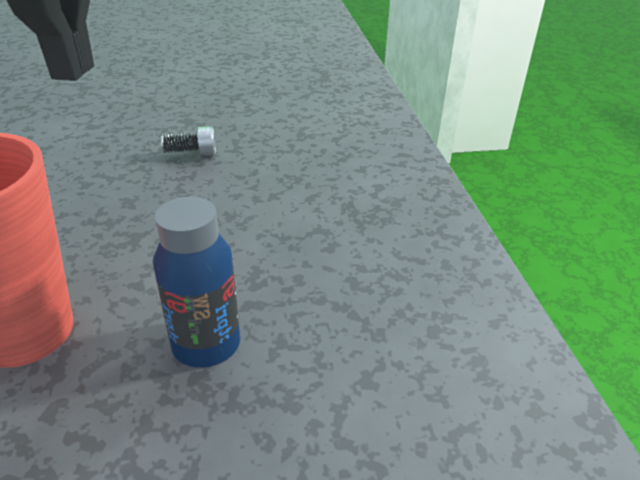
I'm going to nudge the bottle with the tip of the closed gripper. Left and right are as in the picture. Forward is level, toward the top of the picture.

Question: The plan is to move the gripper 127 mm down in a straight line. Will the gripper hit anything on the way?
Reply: Yes
